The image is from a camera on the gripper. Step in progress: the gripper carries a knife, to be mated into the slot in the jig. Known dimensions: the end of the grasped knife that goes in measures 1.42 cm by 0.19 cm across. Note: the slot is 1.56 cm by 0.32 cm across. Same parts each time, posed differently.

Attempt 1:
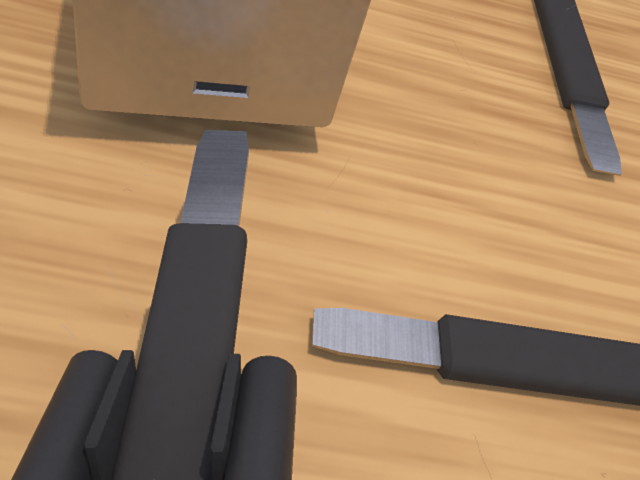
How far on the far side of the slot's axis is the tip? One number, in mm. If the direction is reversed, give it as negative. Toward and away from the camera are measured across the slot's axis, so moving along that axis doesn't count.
-6.5
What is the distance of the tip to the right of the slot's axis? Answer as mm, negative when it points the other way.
0.5
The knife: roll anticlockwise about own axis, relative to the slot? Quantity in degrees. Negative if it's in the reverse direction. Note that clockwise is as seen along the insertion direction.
11.2

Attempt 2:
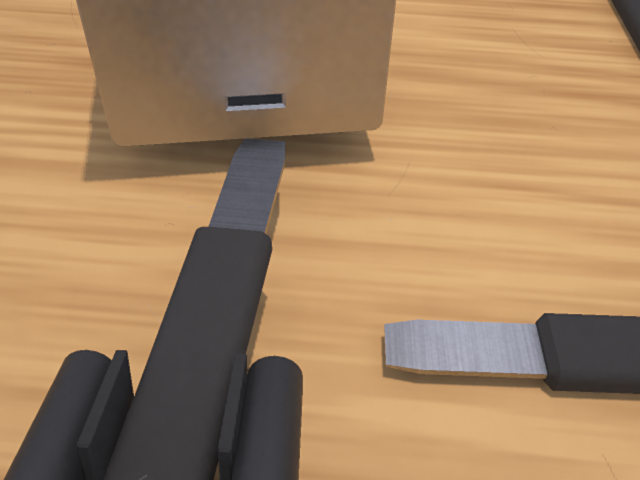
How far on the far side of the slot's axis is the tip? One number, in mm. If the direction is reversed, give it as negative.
6.8
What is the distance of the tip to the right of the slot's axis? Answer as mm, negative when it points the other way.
1.4
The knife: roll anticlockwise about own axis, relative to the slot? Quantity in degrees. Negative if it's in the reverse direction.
2.4

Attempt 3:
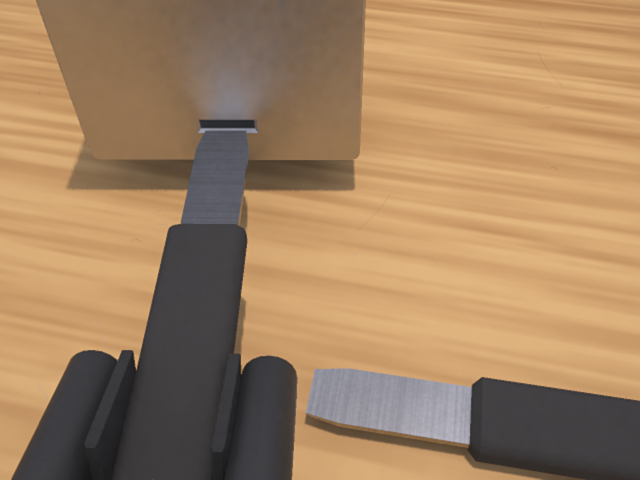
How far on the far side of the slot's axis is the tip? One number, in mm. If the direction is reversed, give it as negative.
0.0
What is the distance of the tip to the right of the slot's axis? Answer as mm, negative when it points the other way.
0.1
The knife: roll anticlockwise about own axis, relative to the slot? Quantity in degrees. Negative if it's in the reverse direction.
0.0

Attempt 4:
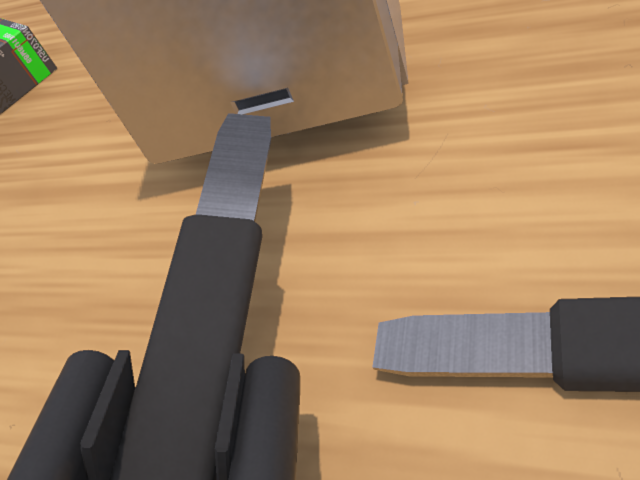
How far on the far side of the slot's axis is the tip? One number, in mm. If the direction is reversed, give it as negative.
-0.1
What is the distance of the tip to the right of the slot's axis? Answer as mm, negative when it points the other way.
-2.9
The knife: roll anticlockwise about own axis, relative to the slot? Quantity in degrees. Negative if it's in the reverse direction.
-19.0
